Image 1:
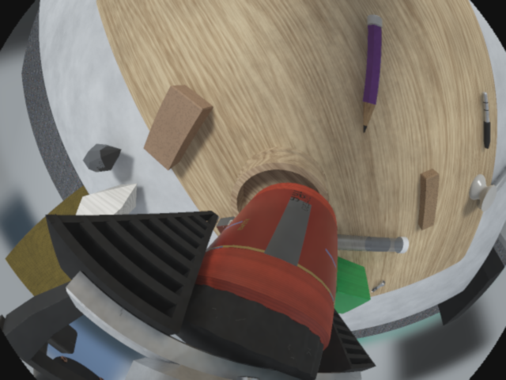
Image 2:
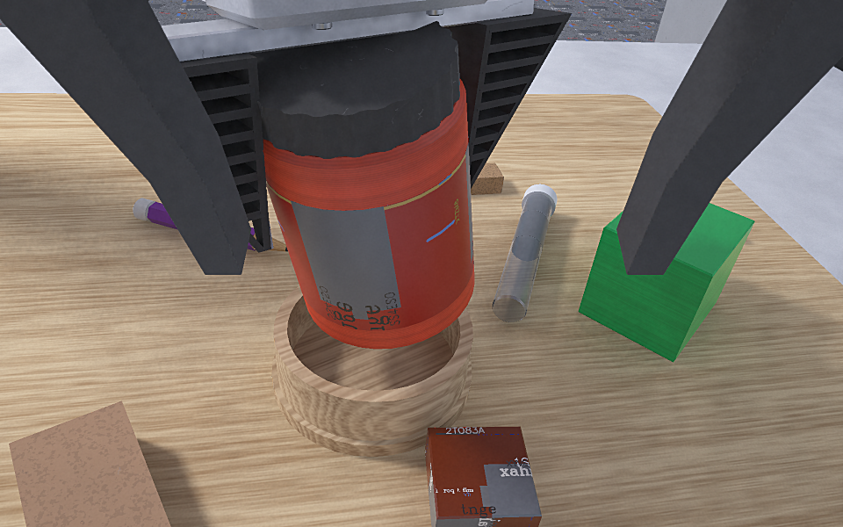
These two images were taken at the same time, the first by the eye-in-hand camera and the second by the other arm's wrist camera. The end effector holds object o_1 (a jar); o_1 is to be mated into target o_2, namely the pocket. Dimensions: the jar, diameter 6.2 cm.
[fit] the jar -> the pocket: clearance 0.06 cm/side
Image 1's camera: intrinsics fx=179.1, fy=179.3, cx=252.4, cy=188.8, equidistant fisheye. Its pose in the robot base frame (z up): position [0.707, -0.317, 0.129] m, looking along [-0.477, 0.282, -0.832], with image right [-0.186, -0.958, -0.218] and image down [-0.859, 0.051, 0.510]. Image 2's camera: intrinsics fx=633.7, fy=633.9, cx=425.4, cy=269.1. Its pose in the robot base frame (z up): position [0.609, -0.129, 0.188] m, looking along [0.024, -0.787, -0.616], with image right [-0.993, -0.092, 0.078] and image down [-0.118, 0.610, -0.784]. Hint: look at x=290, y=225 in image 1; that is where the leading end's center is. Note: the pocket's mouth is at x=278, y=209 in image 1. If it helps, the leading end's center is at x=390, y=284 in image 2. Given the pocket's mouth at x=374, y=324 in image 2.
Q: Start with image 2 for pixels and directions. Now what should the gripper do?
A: Swing the jar's back end 10° to the right and 7° away from the viewer, pivoting on its leading end. Shift the jar 4.9 mm to the left and 8.2 mm toward the viewer. Then slide it straight in.
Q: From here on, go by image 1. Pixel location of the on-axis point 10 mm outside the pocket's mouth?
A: x=277, y=218
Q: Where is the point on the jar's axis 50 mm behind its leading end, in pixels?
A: x=266, y=283
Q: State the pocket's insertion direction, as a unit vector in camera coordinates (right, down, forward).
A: [0.22, -0.51, 0.83]
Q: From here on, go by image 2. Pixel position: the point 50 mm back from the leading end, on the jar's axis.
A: x=369, y=174
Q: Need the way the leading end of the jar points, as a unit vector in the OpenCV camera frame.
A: [0.09, 0.70, 0.71]
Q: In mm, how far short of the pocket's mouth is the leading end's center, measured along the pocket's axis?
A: 12.5 mm
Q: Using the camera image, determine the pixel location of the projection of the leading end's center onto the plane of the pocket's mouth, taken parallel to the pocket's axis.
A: x=388, y=310
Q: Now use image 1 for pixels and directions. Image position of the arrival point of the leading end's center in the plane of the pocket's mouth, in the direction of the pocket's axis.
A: x=291, y=213
